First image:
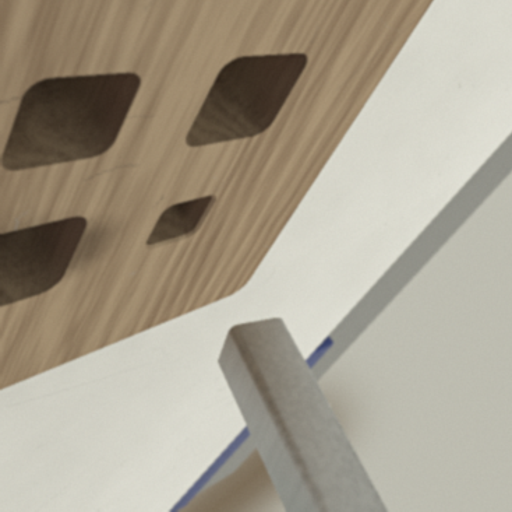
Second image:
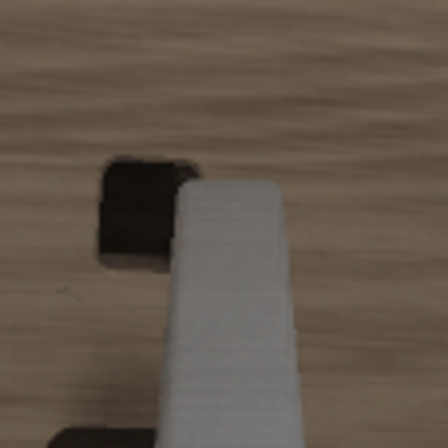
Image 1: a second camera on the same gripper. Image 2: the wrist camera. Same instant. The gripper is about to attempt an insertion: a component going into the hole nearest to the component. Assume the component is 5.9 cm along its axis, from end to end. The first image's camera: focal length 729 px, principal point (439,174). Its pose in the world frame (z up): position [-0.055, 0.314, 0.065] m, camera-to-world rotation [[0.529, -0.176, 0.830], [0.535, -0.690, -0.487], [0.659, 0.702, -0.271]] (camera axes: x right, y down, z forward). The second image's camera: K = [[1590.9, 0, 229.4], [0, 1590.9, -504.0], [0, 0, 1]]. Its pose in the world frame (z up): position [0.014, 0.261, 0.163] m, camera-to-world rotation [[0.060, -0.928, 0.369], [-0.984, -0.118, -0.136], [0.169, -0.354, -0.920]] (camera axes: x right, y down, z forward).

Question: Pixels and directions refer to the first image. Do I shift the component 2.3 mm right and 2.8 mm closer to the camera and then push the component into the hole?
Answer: Not yet. Tilt the component's back end 8° right and 18° farther from the camera, pivoting on its tip. Roll it 5° clockwise, as seen from its back end. Then make that move, and guide it straight in.

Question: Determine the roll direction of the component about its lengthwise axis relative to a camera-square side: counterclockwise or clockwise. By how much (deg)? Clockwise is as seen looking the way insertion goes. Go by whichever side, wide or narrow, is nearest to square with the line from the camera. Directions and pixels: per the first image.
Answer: Clockwise, 31°
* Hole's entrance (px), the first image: (181,221)
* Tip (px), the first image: (249,339)
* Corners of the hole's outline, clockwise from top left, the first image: (166,208), (217,195), (194,234), (144,249)
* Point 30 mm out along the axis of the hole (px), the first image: (316,395)
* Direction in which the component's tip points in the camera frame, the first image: [-0.53, -0.62, 0.58]
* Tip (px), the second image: (229,233)
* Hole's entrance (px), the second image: (149,216)
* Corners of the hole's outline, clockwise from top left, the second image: (104,159), (202,165), (196,275), (95,270)
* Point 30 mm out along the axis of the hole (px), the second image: (206,245)
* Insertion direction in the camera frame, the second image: [-0.17, 0.35, 0.92]
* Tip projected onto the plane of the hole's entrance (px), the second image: (192,217)
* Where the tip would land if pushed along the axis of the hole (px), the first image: (172,239)

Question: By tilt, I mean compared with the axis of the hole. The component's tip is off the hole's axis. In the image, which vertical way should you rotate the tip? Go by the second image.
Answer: Down

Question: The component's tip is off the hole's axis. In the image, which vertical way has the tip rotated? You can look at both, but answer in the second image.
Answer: Up
